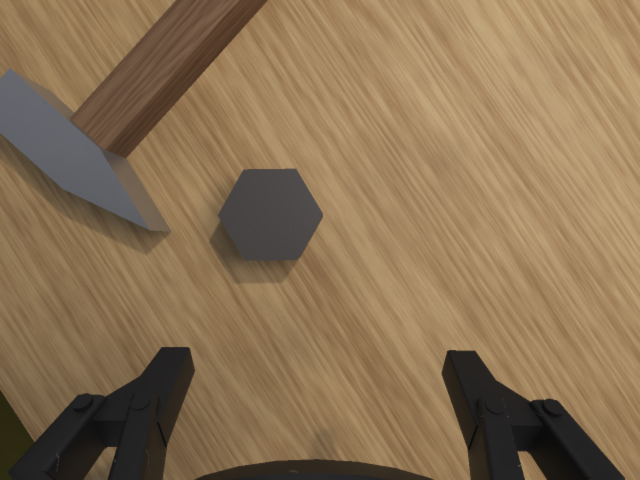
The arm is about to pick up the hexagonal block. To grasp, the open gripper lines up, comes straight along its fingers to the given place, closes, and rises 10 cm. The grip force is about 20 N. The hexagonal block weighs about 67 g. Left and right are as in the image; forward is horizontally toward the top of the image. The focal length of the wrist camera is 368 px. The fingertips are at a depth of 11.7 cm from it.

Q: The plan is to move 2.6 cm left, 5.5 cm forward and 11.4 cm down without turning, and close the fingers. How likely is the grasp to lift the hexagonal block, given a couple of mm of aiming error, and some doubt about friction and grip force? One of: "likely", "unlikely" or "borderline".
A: likely
